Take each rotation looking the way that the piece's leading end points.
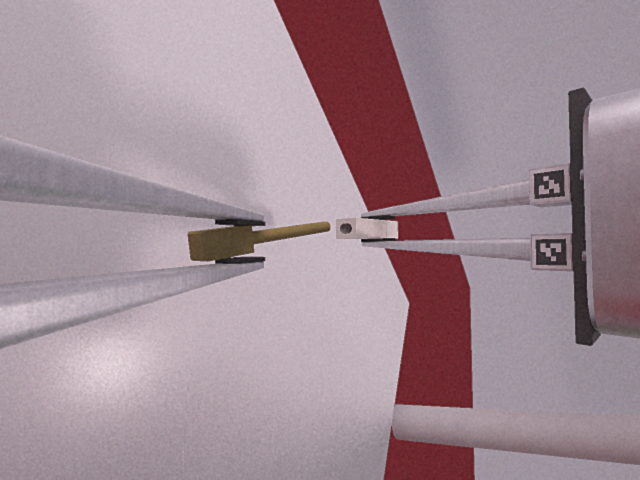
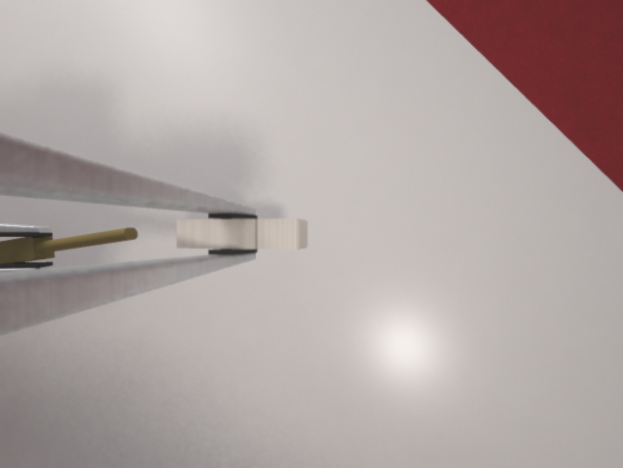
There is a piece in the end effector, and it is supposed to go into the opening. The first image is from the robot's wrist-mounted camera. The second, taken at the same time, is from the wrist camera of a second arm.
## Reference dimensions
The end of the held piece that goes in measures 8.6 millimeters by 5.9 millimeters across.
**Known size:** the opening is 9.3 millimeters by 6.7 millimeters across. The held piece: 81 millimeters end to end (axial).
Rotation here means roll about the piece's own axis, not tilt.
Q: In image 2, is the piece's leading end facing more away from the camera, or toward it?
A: Toward
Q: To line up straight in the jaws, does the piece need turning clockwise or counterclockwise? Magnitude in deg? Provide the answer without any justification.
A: 0 deg
